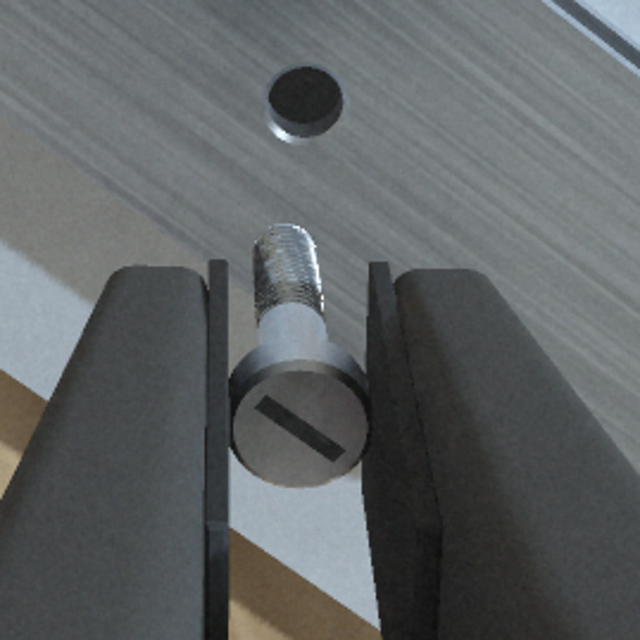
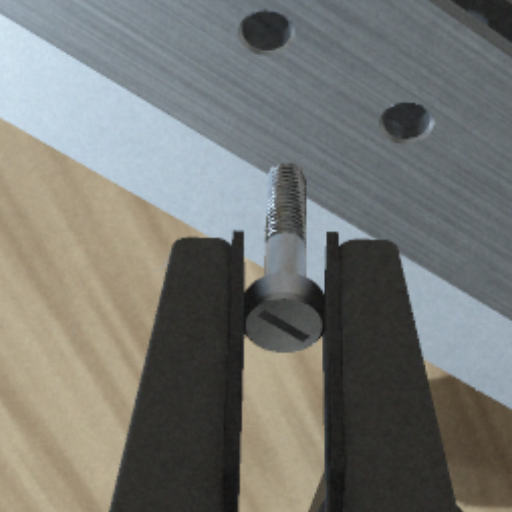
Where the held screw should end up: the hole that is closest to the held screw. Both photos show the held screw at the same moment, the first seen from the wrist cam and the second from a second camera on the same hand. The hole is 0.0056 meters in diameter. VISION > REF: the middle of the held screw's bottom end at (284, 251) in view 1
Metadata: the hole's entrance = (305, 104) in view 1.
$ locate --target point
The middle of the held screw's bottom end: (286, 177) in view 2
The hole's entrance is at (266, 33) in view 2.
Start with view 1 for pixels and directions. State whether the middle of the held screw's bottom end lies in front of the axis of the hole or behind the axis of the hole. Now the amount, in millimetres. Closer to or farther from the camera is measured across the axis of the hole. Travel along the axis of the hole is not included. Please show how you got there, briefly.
View 1: tip at (284, 251), hole at (305, 104)
View 2: tip at (286, 177), hole at (266, 33)
Let g be the gap along the axis, d the offset away from view 1's camera, and s the offset to the right in view 1
s ≈ -2.4 mm
In view 1 it looks 8.8 mm out along the axis: 0.35 g + 0.94 d + 0.02 s = 8.8
In view 2 it looks 14.3 mm out along the axis: 0.59 g - 0.8 d + 0.1 s = 14.3
Solving: g = 24.9 mm, d = 0.2 mm
Answer: Behind, 0.2 mm

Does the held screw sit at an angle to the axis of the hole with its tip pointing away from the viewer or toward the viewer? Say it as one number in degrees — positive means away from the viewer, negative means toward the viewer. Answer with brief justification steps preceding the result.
Tip at (284, 251)
20 mm back along its center line: (299, 423)
If it were straight, that would be at (296, 415)
The difference has a component of 8.5 px away from the viewer
At about 17.28 px/mm, that's 8.5 / 17.28 = 0.5 mm
Its tail end leans asin(0.5 / 20) = 1° that way, so its tip points toward the viewer
Answer: -1

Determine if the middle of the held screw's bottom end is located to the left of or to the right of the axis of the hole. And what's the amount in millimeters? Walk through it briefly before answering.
Tip at (284, 251), hole at (305, 104)
Gap along the axis ≈ 24.8 mm
Pushed straight in, it lands at (273, 110)
Its miss has a component of 32.3 px to the left
Scale that way ≈ 13.66 px/mm
Offset = 32.3 / 13.66 = 2.4 mm
Answer: Left, 2.4 mm

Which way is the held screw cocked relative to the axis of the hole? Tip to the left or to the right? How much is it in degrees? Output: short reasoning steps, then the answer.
Tip at (284, 251)
20 mm back along its center line: (299, 423)
If it were straight, that would be at (296, 415)
The difference has a component of 2.7 px to the right
At about 19.67 px/mm, that's 2.7 / 19.67 = 0.1 mm
Its tail end leans asin(0.1 / 20) = 0° that way
Answer: 0 degrees

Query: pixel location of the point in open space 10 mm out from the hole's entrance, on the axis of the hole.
(311, 154)

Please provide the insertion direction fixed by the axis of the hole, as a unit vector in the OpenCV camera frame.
[0.05, -0.35, 0.94]

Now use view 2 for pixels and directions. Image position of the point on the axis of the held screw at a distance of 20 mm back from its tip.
(284, 322)

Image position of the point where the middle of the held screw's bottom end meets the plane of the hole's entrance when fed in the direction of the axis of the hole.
(287, 29)

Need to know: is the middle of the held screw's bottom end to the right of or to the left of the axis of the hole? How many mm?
Right, 2.3 mm
